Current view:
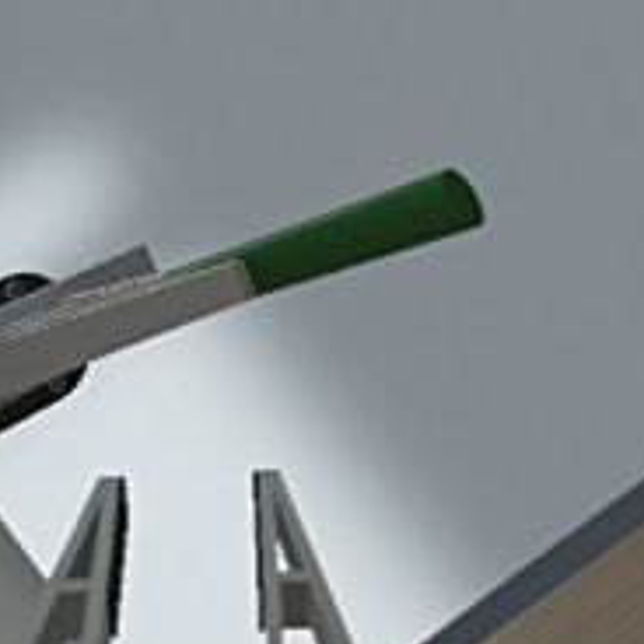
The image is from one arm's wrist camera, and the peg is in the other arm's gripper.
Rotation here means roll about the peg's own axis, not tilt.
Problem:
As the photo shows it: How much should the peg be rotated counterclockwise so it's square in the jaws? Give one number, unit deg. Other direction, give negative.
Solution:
-27
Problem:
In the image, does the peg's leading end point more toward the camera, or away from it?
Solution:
Toward
